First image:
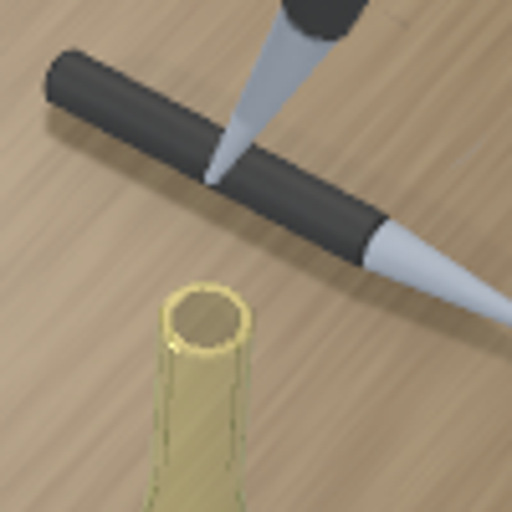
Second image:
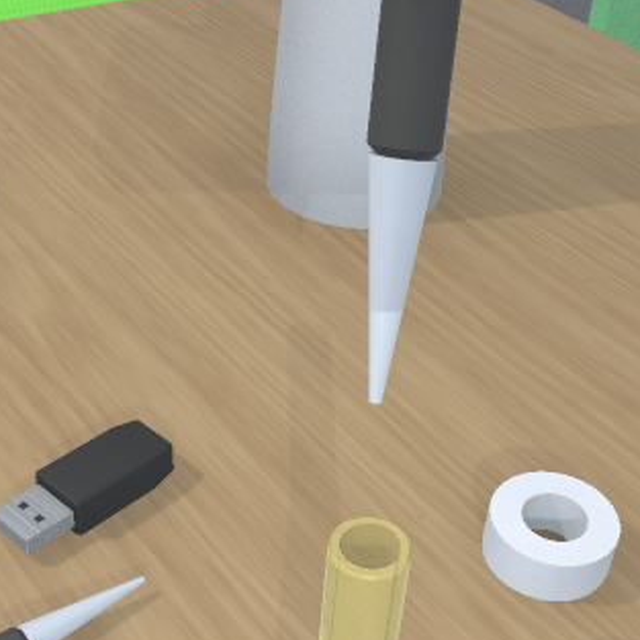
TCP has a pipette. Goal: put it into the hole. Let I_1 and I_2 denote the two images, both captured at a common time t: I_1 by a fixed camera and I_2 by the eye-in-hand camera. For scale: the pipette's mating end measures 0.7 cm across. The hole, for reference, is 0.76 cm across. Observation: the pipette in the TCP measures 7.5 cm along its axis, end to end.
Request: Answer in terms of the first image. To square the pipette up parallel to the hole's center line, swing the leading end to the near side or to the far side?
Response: Far side
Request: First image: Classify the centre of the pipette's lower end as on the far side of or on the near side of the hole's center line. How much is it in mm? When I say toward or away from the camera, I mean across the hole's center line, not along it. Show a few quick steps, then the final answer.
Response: The first image: leading end at [211, 179], hole at [206, 318]
The second image: leading end at [375, 401], hole at [370, 545]
Let g be the gap along the axis, d the offset away from the first image's camera, and s the offset to the right in the first image
s ≈ -0.3 mm
In the first image it looks 14.4 mm out along the axis: 0.59 g + 0.81 d = 14.4
In the second image it looks -1.5 mm across the axis (right is positive): -0.97 d + 0.22 s = -1.5
Solving: g = 22.4 mm, d = 1.5 mm
Answer: Far side, 1.5 mm
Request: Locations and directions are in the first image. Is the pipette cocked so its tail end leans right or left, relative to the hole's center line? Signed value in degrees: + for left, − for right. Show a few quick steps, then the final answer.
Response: Leading end at [211, 179]
20 mm back along its center line: [288, 56]
If it were straight, that would be at [218, 58]
The difference has a component of 70.3 px right
At about 9.94 px/mm, that's 70.3 / 9.94 = 7.1 mm
Its tail end leans asin(7.1 / 20) = 21° that way, so its leading end points left
Answer: -21
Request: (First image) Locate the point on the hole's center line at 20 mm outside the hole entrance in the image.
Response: [212, 205]
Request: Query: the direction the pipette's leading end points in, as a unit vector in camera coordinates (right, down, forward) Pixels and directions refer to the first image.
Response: [-0.38, 0.61, 0.70]
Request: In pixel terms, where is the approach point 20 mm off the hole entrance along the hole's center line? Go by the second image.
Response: [386, 421]
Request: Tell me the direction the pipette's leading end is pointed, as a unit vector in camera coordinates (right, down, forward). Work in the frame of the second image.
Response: [-0.11, 0.94, 0.31]
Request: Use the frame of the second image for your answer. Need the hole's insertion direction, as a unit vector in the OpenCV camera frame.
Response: [-0.10, 0.76, 0.64]
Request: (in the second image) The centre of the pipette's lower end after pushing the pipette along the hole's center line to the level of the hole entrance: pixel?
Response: [358, 544]
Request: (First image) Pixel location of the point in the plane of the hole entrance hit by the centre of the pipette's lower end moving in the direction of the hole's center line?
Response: [203, 307]
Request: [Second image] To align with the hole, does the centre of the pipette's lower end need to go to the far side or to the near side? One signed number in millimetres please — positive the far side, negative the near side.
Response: 0.0
